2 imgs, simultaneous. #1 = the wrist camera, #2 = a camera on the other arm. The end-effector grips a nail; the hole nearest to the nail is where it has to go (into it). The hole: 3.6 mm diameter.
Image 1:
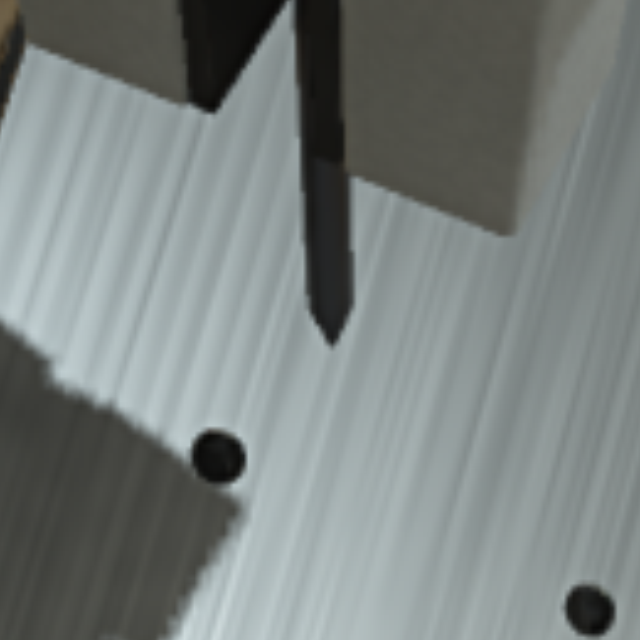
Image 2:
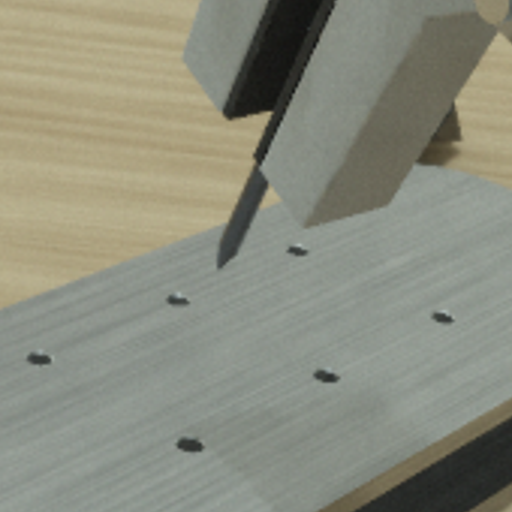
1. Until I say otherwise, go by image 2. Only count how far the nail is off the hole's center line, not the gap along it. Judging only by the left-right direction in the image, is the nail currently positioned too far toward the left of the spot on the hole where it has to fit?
No

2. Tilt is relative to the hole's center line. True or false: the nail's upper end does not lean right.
false

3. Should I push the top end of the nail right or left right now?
Left

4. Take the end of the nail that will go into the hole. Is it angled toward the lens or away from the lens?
Away from the lens

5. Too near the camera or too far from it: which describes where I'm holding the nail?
Too far from it.

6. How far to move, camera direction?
0.8 mm toward the camera.
